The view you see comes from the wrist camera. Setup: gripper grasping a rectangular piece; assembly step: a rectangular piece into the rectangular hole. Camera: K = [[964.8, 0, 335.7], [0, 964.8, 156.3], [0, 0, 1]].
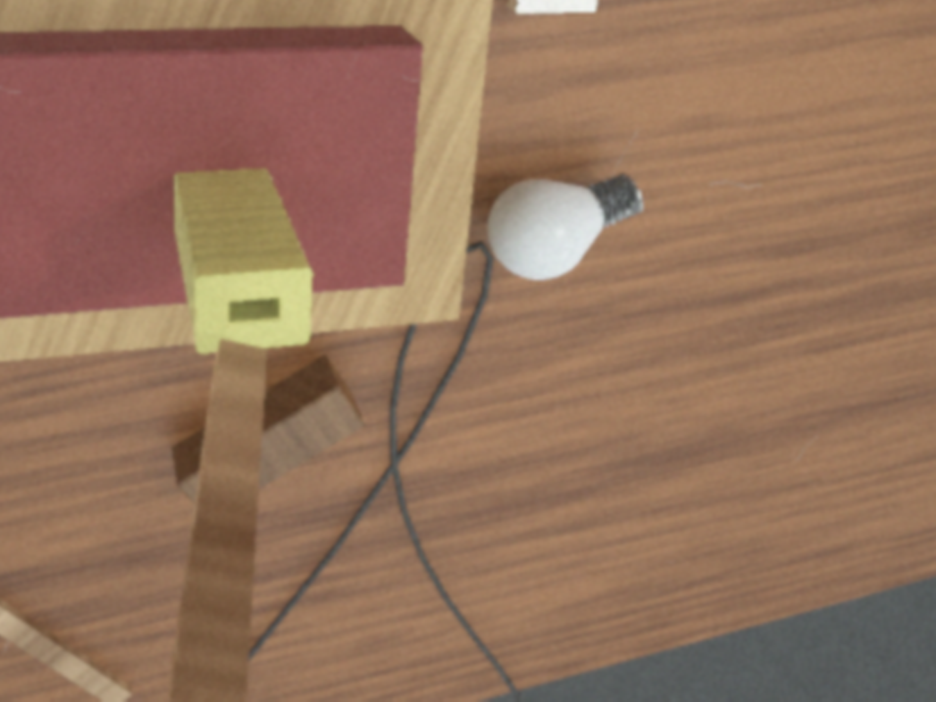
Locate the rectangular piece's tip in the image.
[241, 350]
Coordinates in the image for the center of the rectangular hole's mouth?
[254, 311]
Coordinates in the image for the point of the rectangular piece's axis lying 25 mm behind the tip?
[230, 463]
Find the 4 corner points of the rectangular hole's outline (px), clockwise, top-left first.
[228, 302], [279, 298], [279, 319], [228, 323]
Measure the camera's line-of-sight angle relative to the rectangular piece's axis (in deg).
34
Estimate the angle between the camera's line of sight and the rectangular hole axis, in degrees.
32
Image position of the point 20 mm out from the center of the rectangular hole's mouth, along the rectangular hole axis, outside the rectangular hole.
[276, 386]
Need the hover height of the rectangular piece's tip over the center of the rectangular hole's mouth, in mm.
6.2
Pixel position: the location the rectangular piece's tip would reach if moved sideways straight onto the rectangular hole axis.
[260, 332]
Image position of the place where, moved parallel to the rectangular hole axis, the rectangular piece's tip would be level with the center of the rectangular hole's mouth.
[235, 328]
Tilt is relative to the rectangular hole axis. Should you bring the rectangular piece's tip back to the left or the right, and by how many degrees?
The left, 11°
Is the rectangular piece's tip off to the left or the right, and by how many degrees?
The right, 11°
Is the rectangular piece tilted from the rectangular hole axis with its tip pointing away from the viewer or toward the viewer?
Away
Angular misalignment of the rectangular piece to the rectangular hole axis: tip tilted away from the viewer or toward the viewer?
Away
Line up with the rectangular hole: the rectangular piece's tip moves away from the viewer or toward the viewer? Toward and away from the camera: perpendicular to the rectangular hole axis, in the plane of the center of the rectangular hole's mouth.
Toward
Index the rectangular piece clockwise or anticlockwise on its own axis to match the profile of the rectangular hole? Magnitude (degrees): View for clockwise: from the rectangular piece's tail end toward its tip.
13 degrees anticlockwise
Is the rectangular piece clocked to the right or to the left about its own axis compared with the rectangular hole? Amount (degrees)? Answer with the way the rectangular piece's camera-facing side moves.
13 degrees right
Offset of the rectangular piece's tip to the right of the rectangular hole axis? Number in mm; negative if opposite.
-3.4
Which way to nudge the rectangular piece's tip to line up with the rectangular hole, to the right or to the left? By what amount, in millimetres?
3.4 mm right
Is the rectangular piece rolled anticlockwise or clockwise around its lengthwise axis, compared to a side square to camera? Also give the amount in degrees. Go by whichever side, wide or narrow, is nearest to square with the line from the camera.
9 degrees clockwise
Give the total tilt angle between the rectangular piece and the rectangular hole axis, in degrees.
11
